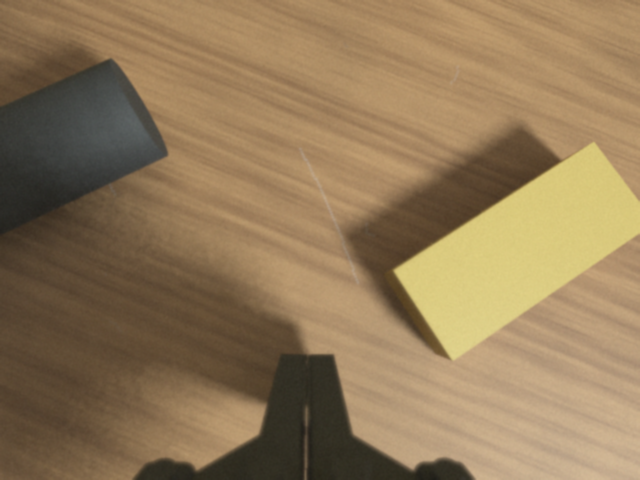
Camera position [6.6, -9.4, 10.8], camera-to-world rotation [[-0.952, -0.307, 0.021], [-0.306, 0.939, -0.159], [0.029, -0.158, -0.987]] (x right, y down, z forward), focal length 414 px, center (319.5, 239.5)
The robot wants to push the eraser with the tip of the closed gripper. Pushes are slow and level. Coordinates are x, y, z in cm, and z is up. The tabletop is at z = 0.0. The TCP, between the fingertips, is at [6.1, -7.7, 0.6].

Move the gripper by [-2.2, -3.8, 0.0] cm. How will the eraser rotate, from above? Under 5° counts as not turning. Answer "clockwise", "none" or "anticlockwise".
clockwise

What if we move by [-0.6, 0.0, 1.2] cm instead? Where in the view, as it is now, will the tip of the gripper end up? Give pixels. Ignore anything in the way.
[334, 403]

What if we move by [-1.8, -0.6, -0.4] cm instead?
[385, 381]

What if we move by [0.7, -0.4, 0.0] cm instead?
[283, 361]
